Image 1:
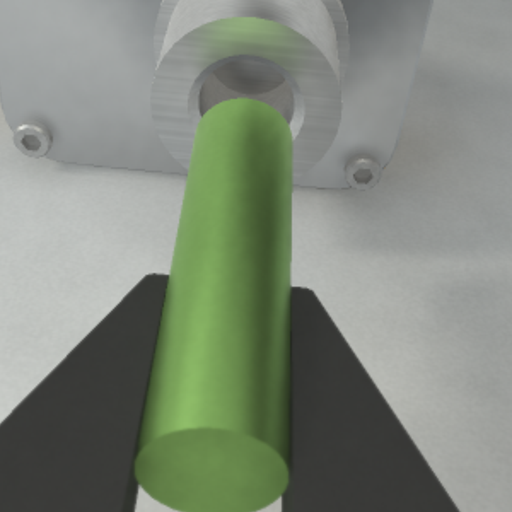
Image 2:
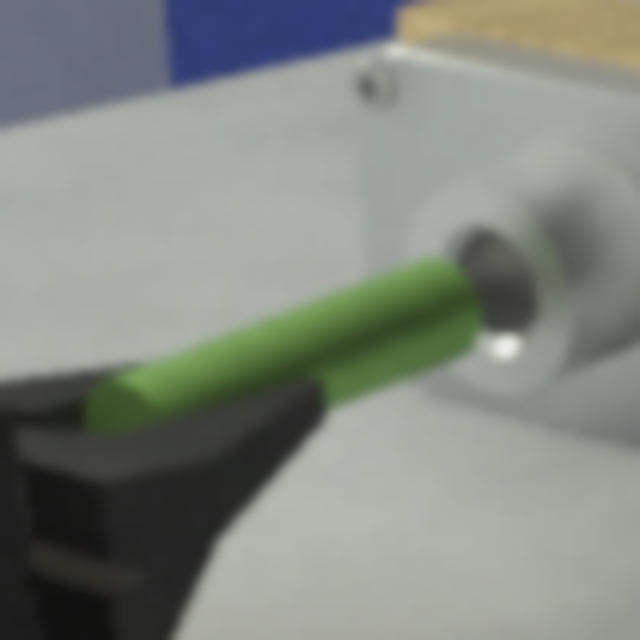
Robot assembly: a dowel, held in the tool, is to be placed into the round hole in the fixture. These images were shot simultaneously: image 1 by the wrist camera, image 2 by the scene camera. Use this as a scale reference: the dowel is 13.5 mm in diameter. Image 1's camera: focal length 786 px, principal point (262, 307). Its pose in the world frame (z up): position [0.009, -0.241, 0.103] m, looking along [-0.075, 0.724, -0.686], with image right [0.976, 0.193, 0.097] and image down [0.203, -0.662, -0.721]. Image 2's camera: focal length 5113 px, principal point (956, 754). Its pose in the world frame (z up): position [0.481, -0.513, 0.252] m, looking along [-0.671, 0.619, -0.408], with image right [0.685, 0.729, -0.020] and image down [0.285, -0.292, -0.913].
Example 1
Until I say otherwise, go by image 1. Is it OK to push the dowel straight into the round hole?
Yes. It's lined up and straight, so slide it straight in.
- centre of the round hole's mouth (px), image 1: (246, 110)
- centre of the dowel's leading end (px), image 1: (243, 142)
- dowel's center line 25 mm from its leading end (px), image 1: (232, 260)
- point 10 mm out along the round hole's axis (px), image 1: (242, 147)
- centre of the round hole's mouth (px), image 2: (488, 289)
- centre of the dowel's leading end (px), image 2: (441, 308)
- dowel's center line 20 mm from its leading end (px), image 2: (329, 352)
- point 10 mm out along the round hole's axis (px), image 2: (434, 311)
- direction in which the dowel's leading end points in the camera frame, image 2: [0.61, -0.34, 0.72]
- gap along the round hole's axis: 8.9 mm
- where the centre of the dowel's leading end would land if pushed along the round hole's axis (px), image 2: (489, 289)
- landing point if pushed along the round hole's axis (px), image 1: (246, 110)

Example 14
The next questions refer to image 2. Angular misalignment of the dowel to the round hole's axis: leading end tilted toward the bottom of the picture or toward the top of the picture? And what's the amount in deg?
0 degrees
